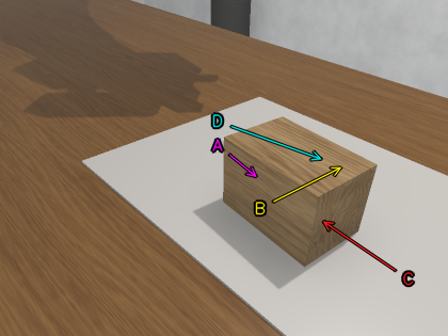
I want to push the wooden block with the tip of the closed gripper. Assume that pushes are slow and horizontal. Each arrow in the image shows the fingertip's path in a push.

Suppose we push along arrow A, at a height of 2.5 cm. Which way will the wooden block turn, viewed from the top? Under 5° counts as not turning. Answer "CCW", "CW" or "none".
CCW
